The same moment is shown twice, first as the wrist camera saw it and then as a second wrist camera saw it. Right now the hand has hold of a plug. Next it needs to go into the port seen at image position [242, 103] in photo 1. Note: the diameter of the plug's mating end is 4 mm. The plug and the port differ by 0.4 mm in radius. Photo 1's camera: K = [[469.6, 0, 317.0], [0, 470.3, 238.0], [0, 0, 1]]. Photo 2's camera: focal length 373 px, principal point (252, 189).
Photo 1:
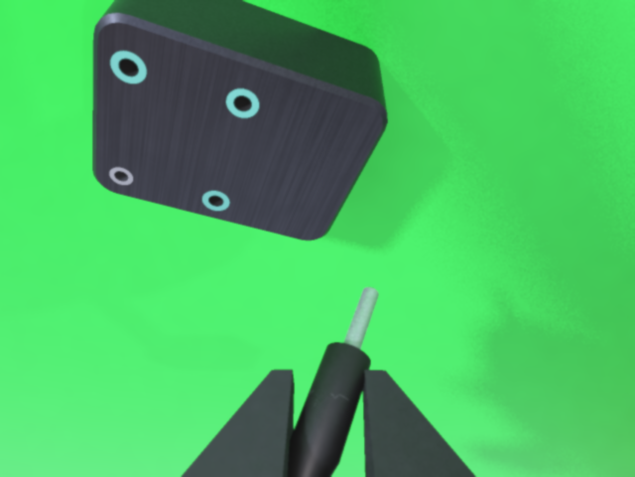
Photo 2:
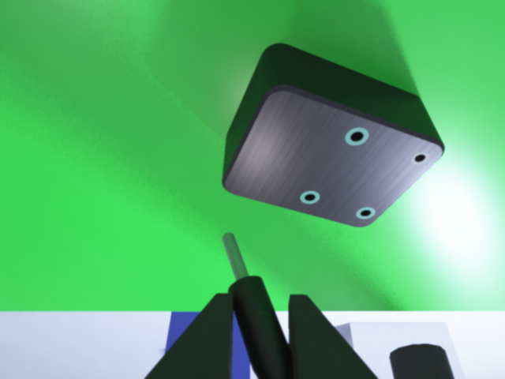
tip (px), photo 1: (371, 290)
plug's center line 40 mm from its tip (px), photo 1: (312, 458)
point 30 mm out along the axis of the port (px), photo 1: (225, 181)
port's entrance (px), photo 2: (309, 197)
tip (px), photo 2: (227, 235)
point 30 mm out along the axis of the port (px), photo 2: (317, 258)
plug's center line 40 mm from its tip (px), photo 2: (274, 366)
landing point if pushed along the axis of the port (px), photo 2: (233, 149)
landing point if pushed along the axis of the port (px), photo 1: (363, 182)
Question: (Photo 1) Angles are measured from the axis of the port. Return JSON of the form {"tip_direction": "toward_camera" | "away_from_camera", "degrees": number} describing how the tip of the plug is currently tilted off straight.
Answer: {"tip_direction": "toward_camera", "degrees": 2}
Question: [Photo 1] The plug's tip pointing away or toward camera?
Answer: toward
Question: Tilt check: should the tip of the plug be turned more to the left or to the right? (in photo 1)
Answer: left
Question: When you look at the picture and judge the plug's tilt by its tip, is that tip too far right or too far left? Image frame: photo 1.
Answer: The tip is too far right.
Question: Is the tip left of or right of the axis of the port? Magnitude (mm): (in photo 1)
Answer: right, 33.8 mm
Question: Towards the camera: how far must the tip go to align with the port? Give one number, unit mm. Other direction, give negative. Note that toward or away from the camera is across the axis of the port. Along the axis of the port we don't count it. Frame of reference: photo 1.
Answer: 23.9
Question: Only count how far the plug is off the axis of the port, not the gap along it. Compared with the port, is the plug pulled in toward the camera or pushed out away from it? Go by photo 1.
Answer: Pushed out
